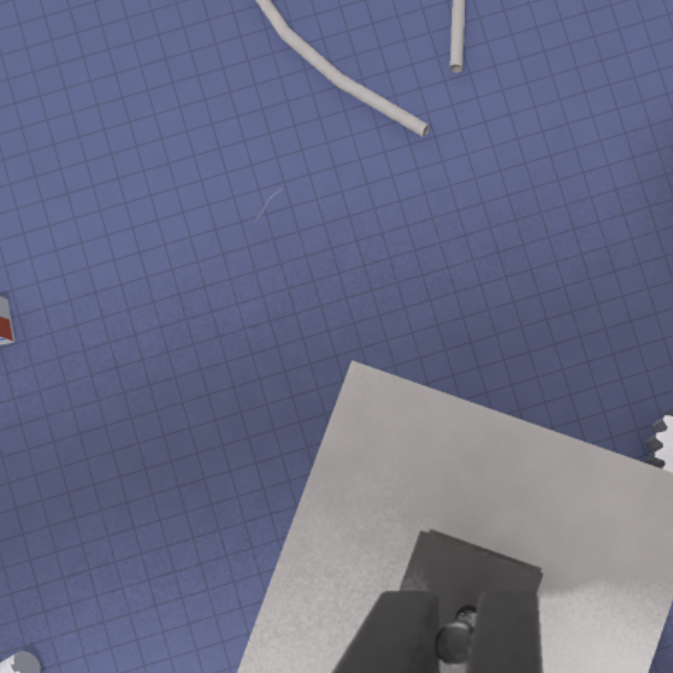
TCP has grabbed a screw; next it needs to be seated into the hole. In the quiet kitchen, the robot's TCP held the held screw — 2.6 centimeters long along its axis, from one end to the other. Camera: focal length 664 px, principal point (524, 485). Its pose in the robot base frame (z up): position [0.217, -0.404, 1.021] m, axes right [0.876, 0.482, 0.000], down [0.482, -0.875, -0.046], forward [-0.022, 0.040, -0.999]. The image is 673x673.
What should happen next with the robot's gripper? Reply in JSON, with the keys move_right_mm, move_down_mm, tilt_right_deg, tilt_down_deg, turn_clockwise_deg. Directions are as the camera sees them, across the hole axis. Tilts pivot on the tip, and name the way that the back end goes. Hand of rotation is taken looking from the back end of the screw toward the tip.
{"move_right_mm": -0.1, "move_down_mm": -0.2, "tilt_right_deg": 0, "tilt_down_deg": 0, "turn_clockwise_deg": 0}

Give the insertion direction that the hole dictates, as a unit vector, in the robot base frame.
[0.00, 0.00, -1.00]

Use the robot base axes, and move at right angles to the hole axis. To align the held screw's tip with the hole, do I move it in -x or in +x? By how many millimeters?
0.2 mm -x

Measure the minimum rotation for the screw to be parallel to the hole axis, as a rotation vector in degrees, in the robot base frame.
[0, 0, 0]
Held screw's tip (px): (467, 622)
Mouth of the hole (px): (468, 619)
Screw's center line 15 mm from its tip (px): (461, 634)
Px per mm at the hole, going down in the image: 4.5
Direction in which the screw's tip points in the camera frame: [0.00, 0.05, 1.00]
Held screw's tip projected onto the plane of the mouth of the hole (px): (469, 619)
